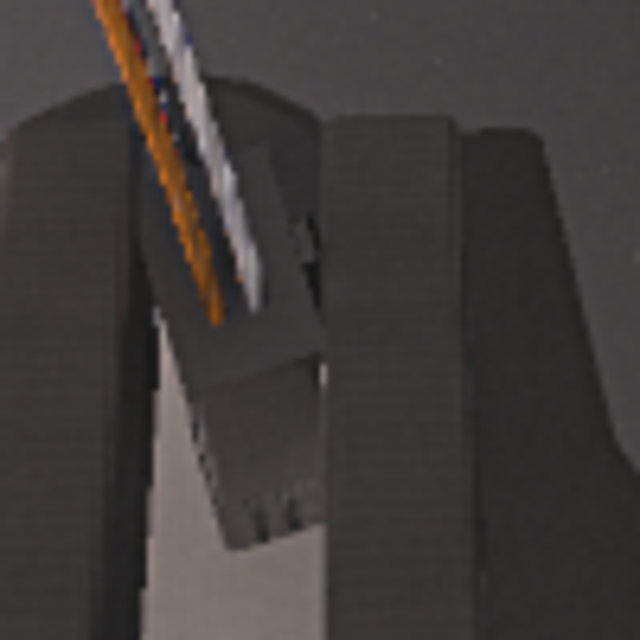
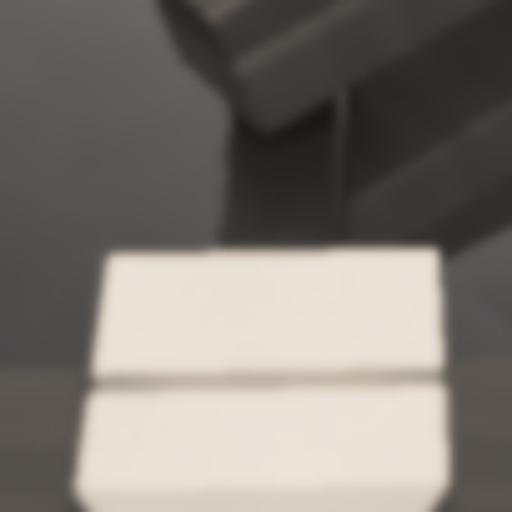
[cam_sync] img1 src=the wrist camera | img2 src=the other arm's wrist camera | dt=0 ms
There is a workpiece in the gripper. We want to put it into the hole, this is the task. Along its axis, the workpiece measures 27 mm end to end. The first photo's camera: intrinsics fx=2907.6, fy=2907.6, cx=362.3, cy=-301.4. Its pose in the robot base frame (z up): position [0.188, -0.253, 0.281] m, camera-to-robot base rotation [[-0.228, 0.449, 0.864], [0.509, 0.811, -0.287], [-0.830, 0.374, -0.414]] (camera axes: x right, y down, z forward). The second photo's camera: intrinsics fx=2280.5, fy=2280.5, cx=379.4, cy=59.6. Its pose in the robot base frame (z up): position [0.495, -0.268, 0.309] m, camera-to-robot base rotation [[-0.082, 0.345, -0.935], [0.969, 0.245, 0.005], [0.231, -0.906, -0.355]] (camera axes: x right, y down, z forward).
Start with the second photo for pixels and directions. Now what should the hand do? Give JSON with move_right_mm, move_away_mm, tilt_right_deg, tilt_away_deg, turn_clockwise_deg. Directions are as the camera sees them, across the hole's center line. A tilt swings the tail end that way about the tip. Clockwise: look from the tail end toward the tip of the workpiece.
{"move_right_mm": 0.1, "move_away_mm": -0.1, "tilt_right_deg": 0, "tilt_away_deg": 0, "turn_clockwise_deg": 0}
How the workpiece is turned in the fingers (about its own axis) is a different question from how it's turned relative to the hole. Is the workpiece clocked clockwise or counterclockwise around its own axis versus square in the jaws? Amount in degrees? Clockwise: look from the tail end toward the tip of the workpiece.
counterclockwise, 16°
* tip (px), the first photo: [253, 413]
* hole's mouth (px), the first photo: [260, 459]
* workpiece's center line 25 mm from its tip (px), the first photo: [226, 277]
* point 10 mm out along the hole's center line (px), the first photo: [252, 415]
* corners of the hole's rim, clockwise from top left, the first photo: [182, 401], [293, 366], [341, 518], [227, 556]
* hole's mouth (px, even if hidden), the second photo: [279, 363]
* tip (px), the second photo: [282, 272]
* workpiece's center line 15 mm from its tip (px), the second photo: [286, 151]
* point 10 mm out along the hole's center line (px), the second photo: [283, 272]
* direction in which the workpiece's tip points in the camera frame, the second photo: [0.01, 0.55, -0.83]
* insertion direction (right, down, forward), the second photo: [0.01, 0.55, -0.83]
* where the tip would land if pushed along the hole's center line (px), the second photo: [278, 364]
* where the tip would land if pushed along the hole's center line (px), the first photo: [262, 457]
